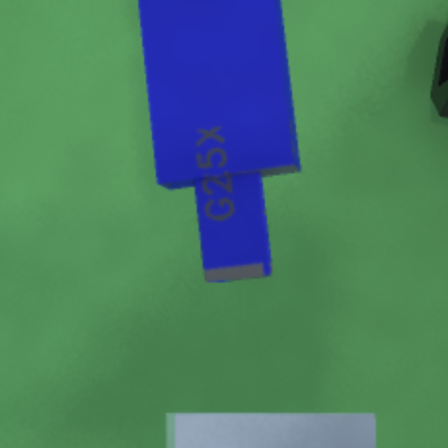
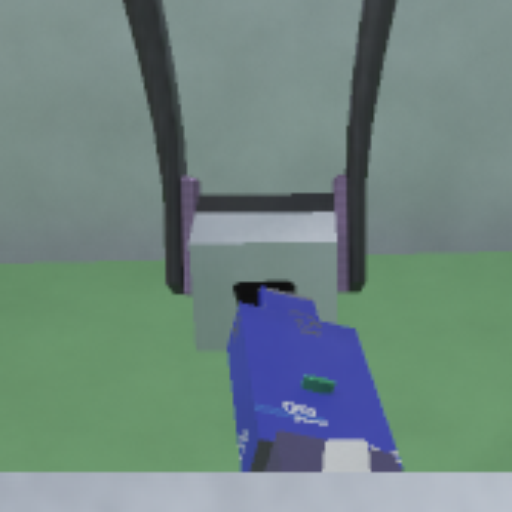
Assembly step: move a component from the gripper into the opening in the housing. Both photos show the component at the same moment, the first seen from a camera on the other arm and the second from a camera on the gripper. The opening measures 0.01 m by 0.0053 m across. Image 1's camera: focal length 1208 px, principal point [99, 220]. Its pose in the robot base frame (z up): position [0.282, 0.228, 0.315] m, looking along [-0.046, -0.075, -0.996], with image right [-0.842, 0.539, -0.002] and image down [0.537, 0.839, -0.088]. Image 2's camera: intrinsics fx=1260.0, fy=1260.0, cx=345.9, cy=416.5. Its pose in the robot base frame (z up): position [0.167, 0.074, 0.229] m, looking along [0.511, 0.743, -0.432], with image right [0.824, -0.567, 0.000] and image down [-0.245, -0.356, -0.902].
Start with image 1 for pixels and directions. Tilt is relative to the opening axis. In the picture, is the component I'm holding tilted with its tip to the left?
No

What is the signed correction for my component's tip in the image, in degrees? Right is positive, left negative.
-5°

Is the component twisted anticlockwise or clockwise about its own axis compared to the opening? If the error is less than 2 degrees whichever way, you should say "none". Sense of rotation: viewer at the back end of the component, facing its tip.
Clockwise

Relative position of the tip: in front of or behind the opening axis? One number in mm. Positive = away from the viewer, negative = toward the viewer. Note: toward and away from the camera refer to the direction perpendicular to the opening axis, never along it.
-6.9

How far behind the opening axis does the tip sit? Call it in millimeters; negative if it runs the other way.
-6.9

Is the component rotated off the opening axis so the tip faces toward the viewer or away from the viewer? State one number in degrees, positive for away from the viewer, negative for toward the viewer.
+3
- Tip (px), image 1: [240, 279]
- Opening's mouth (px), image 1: [264, 413]
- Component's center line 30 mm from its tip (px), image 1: [215, 51]
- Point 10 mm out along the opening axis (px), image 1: [262, 336]
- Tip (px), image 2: [283, 303]
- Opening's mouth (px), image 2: [264, 297]
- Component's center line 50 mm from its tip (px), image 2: [319, 459]
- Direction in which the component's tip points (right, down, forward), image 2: [-0.13, -0.46, 0.88]
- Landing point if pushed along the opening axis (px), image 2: [284, 262]
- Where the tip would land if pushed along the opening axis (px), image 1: [243, 413]

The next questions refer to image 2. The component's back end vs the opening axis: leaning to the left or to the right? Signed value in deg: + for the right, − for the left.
+5

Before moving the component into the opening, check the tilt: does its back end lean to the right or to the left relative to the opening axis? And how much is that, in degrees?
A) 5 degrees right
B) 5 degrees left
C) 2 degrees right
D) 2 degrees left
A

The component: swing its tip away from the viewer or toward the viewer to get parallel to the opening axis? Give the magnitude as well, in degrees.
Toward, 2 degrees

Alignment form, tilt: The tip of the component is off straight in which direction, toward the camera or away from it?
The tip is off straight by 2° away from the camera.

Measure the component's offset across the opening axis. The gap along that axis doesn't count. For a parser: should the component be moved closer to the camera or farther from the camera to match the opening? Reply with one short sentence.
It should be moved farther from the camera.

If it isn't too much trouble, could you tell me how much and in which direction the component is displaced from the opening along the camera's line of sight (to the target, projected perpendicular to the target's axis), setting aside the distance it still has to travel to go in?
6.7 mm toward the camera
